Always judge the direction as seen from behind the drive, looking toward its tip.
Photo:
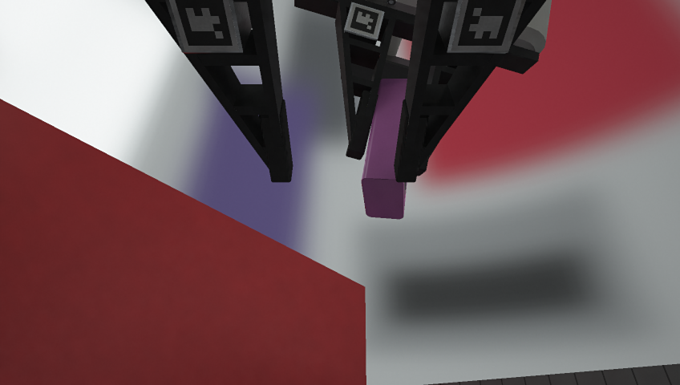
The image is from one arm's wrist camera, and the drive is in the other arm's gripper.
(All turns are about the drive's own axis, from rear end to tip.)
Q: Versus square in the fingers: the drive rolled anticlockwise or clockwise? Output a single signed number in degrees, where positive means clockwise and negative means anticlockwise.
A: 19
